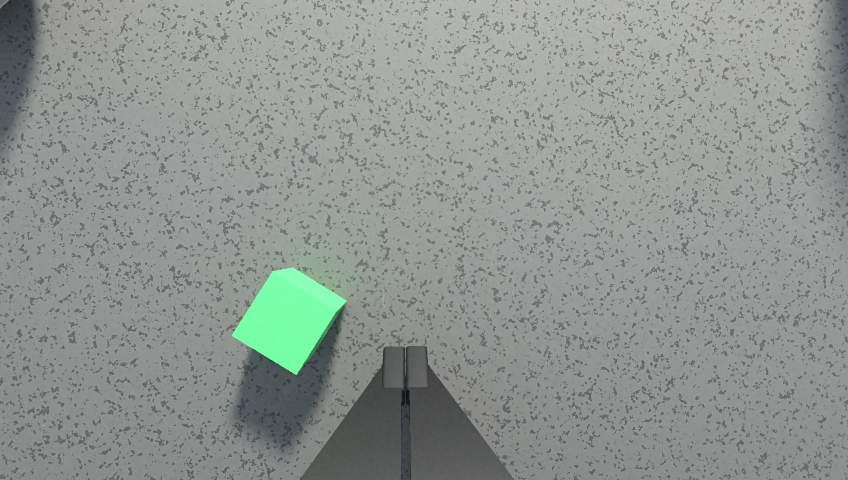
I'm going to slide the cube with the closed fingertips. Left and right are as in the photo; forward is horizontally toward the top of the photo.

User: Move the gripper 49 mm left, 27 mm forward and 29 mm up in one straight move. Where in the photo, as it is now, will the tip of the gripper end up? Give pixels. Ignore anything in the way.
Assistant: (215, 282)

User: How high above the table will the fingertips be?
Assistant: 36 mm

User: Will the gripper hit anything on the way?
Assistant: Yes
